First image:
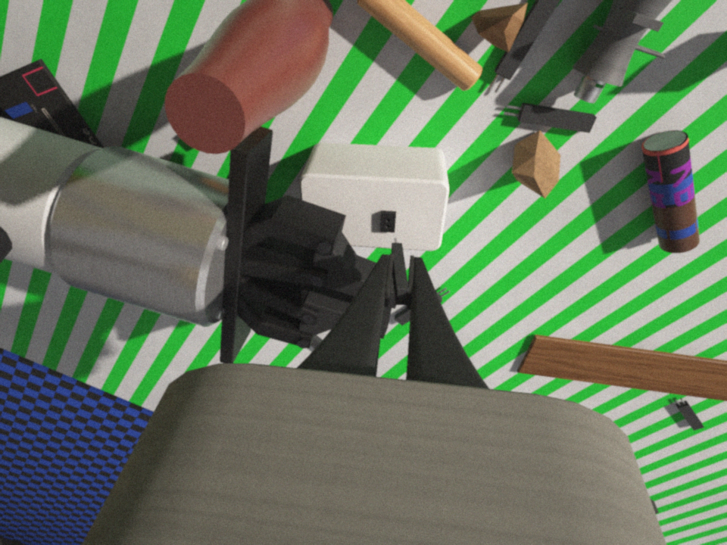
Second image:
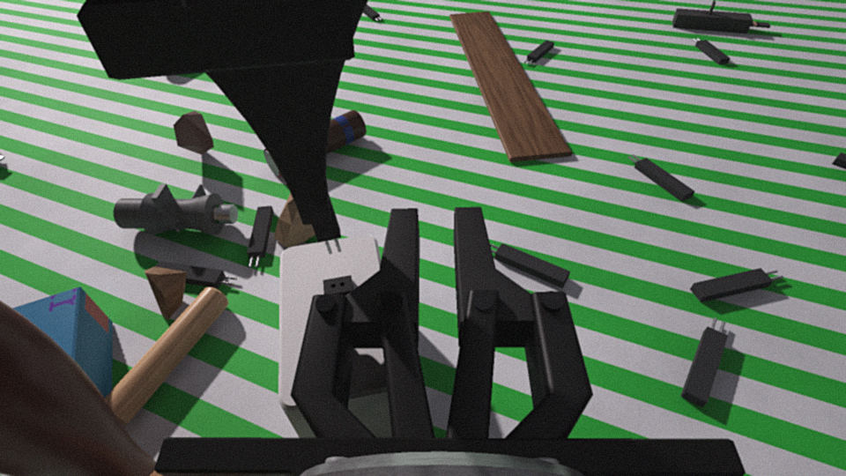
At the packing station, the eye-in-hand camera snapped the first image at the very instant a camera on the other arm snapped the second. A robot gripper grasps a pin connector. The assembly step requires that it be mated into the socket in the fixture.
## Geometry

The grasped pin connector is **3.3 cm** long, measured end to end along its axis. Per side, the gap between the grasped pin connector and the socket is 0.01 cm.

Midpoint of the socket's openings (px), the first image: (387, 223)
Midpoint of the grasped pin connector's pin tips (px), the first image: (395, 241)
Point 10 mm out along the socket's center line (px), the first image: (386, 238)
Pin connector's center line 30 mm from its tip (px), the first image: (401, 291)
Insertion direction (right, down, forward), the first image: [0.08, -0.62, 0.78]
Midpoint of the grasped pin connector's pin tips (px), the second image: (335, 252)
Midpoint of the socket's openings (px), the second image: (337, 284)
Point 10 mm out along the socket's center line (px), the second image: (331, 261)
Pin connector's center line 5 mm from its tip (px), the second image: (330, 238)
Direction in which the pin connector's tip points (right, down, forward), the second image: [0.13, 0.73, 0.67]
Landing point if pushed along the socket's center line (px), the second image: (340, 276)
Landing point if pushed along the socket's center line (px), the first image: (395, 226)
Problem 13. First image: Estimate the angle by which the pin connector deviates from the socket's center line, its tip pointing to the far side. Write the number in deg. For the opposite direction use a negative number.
4.7
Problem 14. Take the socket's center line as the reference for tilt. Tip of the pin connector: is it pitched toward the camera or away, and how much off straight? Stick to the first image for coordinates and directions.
Away, 4.7°
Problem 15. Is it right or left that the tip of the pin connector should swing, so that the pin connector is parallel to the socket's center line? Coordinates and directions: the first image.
Right
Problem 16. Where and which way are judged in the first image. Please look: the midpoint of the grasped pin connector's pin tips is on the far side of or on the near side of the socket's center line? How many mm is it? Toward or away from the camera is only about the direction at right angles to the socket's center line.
Far side, 1 mm
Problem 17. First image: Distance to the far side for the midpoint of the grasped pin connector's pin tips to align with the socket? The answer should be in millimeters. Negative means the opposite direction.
-1
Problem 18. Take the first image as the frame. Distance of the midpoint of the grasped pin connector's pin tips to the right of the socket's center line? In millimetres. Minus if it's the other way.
3
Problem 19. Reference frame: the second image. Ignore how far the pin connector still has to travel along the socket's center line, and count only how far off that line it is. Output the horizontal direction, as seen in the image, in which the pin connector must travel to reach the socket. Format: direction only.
left
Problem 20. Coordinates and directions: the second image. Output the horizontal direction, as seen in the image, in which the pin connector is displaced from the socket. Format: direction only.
right
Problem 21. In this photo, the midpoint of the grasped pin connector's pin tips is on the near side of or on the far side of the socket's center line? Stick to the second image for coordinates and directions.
Far side
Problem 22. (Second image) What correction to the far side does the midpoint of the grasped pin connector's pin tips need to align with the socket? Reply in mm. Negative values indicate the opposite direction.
-3
